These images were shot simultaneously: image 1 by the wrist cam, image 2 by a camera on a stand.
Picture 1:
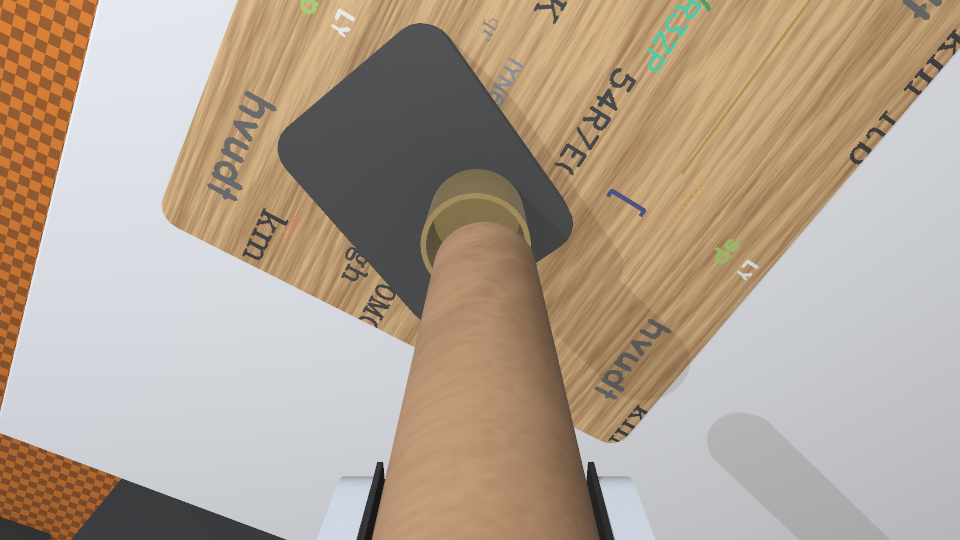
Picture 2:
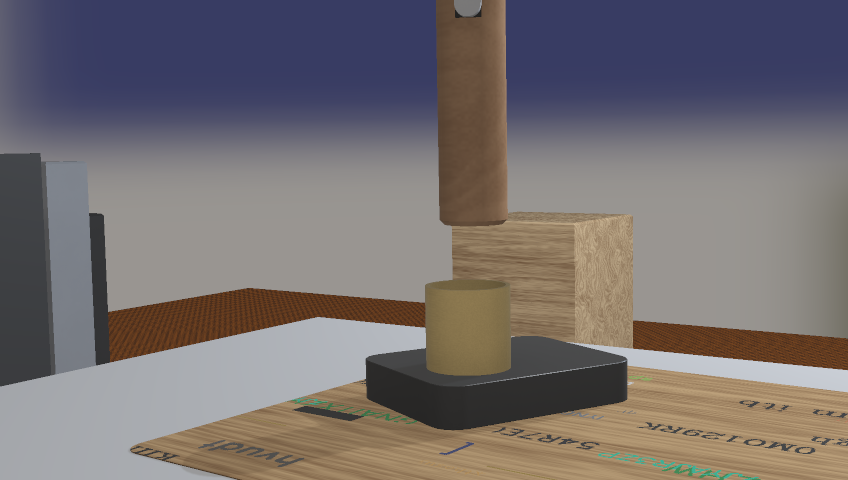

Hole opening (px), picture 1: x=475, y=246
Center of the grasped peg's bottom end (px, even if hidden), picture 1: x=484, y=268
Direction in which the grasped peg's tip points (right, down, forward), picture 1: [0.01, -0.38, 0.92]
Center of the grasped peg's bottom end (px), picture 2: x=473, y=224
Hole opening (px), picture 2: x=467, y=284
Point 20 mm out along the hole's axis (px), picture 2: x=466, y=236
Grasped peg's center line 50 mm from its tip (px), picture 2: x=471, y=100
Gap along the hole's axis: 25 mm
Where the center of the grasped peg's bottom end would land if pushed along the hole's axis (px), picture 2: x=474, y=285
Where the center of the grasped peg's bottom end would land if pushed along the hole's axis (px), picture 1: x=484, y=237
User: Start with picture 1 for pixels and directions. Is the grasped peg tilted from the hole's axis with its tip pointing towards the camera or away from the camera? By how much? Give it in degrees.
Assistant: 0°
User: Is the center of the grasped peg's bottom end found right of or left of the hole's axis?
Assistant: Right
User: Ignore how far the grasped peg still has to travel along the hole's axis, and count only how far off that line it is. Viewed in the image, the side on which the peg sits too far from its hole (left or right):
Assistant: Right
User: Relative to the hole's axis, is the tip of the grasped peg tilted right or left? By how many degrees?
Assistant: 0°
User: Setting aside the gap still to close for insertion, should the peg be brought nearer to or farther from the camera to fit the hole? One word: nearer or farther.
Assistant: farther
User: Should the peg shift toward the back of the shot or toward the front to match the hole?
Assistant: Toward the back
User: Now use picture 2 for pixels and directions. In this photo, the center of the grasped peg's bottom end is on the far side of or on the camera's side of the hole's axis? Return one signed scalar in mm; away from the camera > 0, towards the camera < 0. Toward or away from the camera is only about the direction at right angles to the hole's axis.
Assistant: -3
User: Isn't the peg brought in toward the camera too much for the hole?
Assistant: Yes
